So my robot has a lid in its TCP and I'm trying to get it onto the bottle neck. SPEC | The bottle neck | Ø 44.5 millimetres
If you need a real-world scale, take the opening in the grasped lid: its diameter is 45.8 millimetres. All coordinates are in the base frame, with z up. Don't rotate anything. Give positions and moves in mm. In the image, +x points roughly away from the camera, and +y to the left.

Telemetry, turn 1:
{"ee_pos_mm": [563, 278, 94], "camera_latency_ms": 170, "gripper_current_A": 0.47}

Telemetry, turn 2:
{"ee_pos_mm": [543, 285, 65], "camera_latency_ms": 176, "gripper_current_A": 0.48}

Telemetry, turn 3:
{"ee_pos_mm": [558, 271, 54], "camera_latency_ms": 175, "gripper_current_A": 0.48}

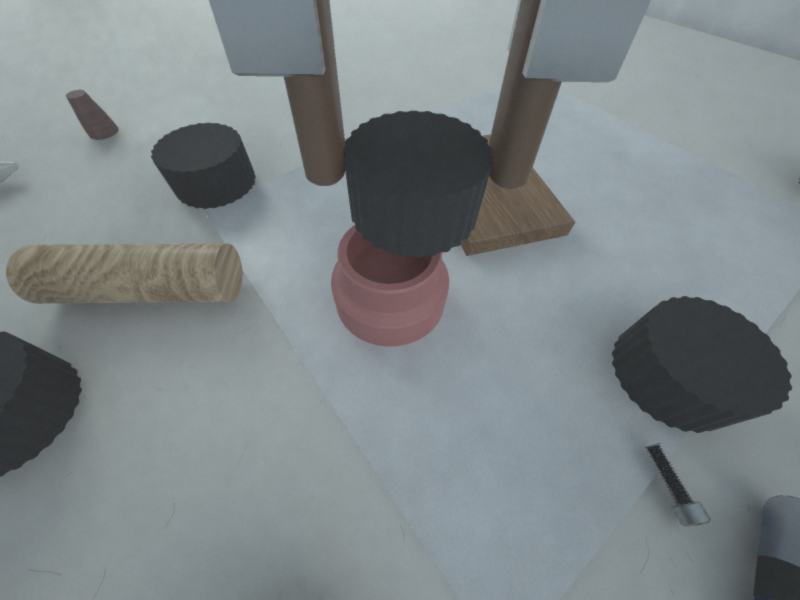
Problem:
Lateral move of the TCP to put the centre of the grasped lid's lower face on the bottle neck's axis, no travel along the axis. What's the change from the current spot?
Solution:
[-8, 10, 0]
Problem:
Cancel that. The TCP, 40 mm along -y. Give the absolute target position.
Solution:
[558, 231, 54]
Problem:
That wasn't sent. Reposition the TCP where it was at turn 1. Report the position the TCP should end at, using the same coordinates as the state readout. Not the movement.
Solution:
[563, 278, 94]
